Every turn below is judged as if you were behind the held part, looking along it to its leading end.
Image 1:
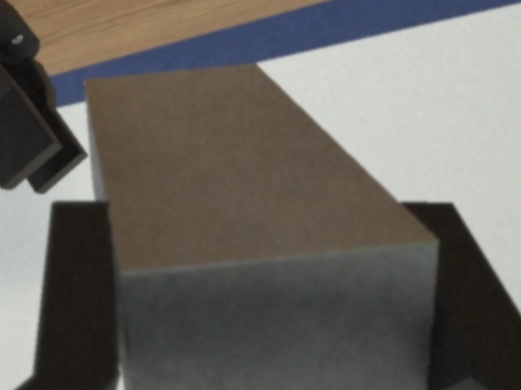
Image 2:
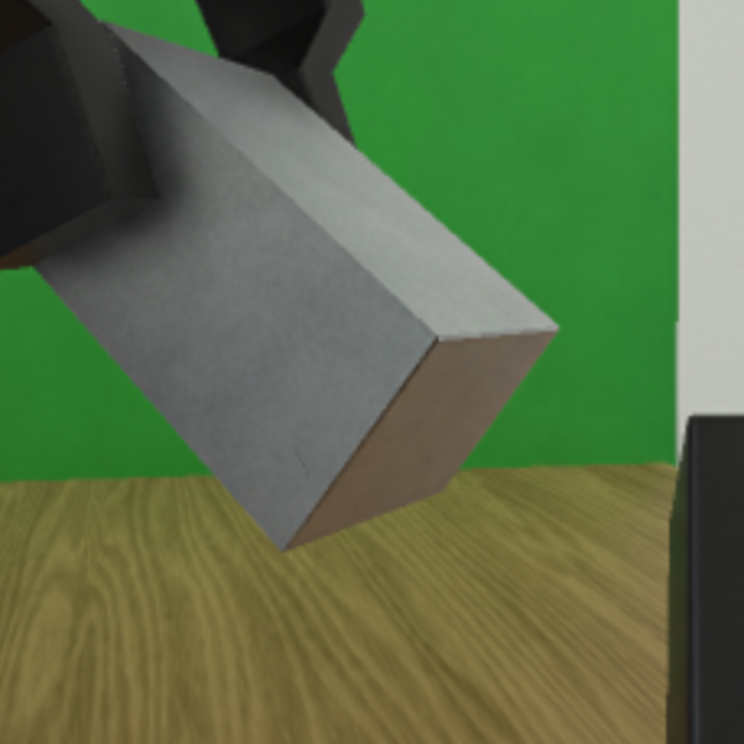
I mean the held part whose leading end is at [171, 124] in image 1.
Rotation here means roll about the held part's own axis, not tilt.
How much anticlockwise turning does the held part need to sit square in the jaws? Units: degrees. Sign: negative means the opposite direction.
-4.8
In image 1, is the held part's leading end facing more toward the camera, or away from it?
away
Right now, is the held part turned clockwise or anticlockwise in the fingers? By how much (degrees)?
anticlockwise, 4.8°
